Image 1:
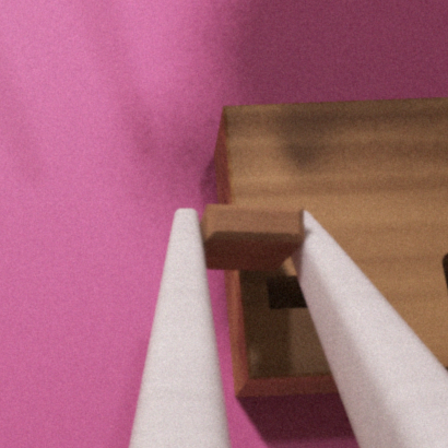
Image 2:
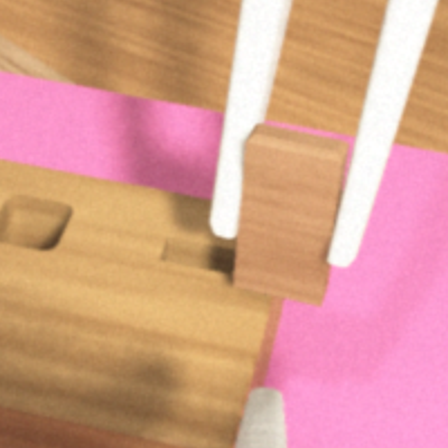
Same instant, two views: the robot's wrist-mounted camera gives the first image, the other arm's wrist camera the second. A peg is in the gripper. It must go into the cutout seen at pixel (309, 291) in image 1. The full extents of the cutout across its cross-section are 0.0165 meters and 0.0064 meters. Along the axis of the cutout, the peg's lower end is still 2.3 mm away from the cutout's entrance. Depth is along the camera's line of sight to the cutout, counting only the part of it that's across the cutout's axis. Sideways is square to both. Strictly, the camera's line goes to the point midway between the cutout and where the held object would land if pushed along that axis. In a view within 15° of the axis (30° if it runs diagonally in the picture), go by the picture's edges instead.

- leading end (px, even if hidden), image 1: (232, 256)
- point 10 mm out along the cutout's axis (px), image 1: (319, 278)
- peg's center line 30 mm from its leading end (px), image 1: (254, 224)
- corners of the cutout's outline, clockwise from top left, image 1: (265, 276), (349, 273), (354, 305), (269, 309)
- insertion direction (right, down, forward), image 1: [0.00, 0.46, 0.89]
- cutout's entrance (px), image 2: (207, 256)
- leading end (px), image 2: (280, 291)
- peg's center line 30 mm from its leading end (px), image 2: (297, 150)
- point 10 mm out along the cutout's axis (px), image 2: (210, 217)
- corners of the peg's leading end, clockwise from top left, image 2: (245, 276), (320, 293), (315, 306), (240, 288)
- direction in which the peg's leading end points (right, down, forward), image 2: [-0.06, 0.79, 0.61]
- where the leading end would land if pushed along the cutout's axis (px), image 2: (279, 299)
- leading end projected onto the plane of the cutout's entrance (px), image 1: (231, 259)

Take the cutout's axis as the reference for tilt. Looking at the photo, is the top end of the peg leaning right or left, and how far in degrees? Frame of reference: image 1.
Right, 4°

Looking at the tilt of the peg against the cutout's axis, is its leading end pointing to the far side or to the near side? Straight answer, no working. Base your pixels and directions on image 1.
far side

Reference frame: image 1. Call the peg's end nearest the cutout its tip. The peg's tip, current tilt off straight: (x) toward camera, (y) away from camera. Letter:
y

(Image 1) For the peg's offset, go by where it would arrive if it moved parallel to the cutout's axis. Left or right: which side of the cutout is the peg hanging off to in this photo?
left

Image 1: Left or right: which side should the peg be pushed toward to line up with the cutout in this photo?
right

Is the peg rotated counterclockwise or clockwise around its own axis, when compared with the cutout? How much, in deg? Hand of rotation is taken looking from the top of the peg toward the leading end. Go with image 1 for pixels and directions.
clockwise, 4°
